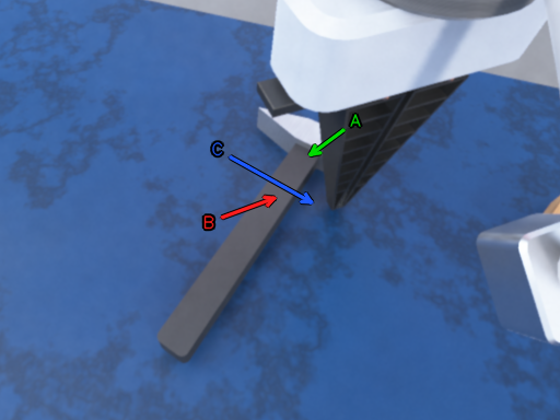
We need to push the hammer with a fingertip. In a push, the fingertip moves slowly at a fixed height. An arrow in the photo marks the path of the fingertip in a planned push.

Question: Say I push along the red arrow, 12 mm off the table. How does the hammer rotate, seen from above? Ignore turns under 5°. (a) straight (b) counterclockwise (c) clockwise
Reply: b
